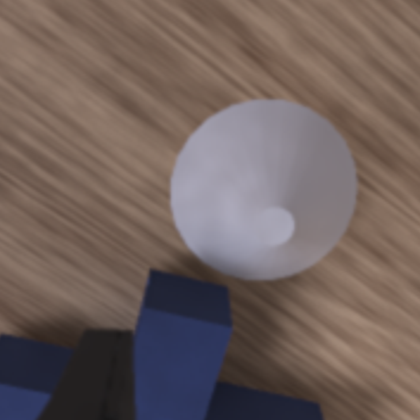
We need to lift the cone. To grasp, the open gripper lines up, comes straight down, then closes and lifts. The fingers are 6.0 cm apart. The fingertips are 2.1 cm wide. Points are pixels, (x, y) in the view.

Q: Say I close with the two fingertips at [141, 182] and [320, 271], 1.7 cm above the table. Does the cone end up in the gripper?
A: No
